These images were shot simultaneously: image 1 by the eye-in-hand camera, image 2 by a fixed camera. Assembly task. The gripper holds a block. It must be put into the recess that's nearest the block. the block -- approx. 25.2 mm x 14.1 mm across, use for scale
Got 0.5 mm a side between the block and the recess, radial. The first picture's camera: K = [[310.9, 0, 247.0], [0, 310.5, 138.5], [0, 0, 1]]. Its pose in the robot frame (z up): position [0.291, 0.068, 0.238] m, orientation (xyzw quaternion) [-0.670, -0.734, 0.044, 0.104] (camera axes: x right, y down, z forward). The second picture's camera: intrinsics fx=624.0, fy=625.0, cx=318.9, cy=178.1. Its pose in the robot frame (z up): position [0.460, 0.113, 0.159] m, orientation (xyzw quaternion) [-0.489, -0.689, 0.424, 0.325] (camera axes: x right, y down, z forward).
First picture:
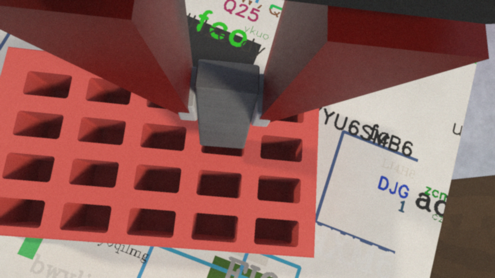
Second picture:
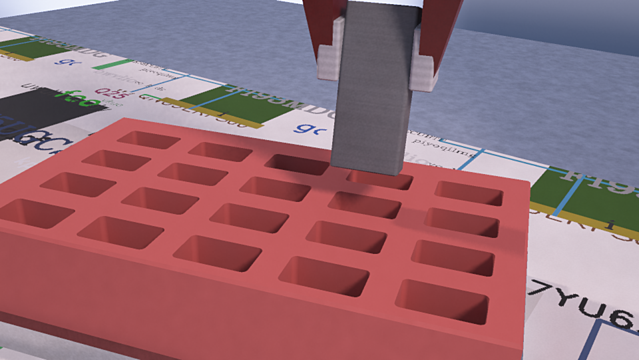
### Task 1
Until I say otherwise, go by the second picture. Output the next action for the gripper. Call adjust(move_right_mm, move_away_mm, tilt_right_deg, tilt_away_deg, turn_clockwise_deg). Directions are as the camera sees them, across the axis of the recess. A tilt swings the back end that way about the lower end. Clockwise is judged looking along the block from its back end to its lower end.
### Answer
adjust(0.5, -1.2, -2, -12, 1)
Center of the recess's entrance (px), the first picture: [223, 142]
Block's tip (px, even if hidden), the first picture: [222, 135]
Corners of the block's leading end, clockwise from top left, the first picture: [202, 123], [244, 127], [243, 148], [200, 144]
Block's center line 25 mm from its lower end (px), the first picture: [224, 115]
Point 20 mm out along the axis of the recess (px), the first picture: [224, 135]
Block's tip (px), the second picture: [366, 167]
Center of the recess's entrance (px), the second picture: [364, 204]
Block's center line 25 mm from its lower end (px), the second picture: [374, 100]
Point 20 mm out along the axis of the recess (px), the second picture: [368, 156]
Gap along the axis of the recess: 15 mm
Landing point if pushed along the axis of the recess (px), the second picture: [363, 203]
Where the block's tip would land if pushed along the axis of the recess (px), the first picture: [222, 141]

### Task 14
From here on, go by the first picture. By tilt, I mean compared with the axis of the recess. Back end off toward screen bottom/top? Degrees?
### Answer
Toward screen top, 12°

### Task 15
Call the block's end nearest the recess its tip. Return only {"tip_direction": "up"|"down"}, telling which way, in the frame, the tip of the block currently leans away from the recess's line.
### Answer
{"tip_direction": "down"}
